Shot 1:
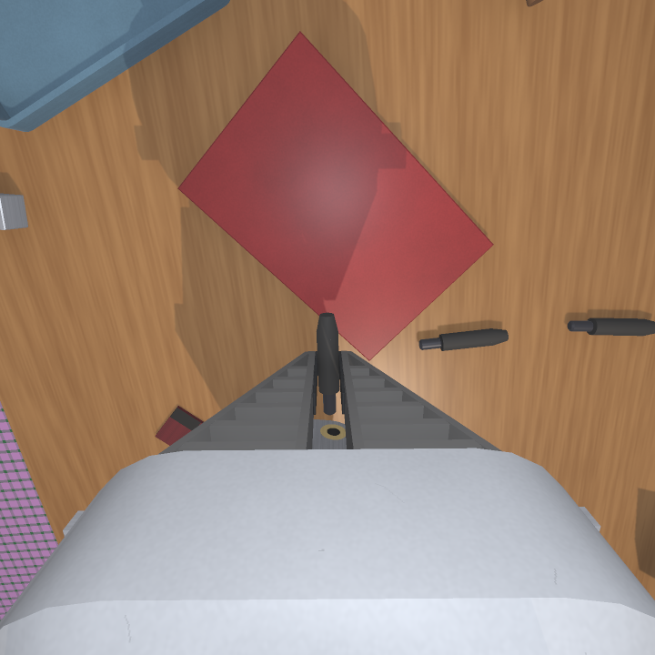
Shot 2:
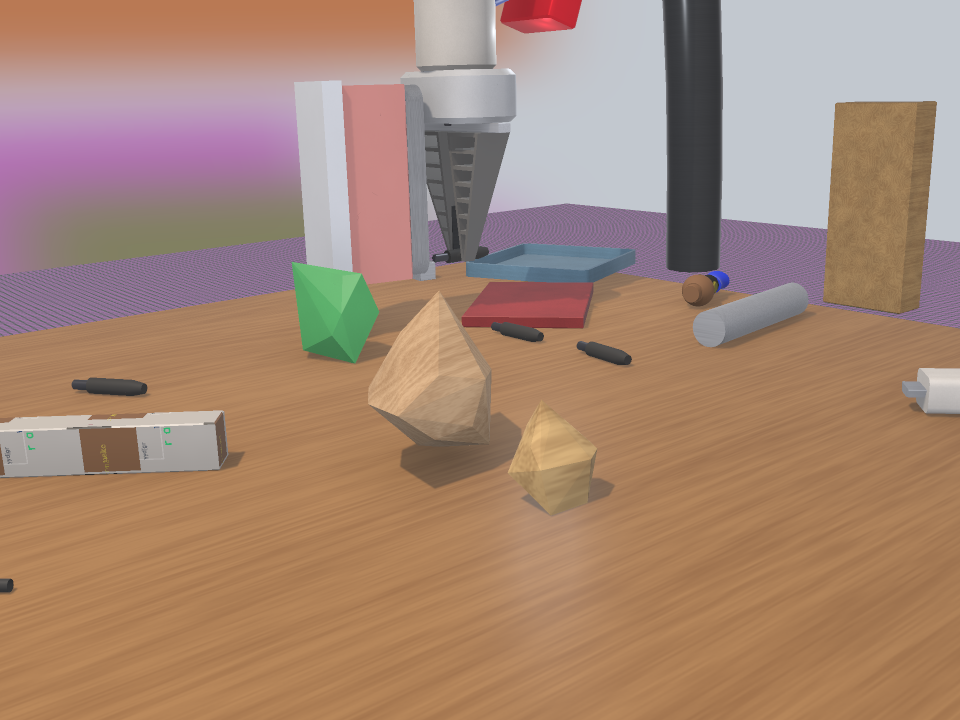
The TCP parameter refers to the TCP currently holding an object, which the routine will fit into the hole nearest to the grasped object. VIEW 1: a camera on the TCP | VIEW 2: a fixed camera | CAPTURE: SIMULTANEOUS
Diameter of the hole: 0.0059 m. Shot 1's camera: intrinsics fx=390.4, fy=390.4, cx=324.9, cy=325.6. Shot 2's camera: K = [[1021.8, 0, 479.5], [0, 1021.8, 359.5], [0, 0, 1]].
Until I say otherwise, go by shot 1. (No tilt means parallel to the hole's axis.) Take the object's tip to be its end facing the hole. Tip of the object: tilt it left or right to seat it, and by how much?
Left by 7.0°

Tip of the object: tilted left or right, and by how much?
Right by 7.0°

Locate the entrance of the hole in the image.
(333, 431)

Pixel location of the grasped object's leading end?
(329, 412)

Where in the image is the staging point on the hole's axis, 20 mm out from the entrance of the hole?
(338, 391)

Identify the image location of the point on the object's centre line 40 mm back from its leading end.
(327, 324)

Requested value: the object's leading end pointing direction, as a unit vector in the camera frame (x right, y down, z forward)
[0.03, 0.95, 0.32]

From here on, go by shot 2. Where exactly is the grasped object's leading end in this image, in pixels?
(433, 258)

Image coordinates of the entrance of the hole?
(422, 260)

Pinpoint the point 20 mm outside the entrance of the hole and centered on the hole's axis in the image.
(449, 257)

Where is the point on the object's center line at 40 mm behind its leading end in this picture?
(481, 251)

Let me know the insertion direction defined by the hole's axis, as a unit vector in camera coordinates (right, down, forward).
[-0.87, 0.15, -0.46]

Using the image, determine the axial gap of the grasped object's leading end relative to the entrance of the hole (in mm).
9.3 mm

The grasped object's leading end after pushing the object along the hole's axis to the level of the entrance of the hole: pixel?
(421, 259)

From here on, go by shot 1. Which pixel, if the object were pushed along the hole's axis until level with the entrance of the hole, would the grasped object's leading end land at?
(327, 431)
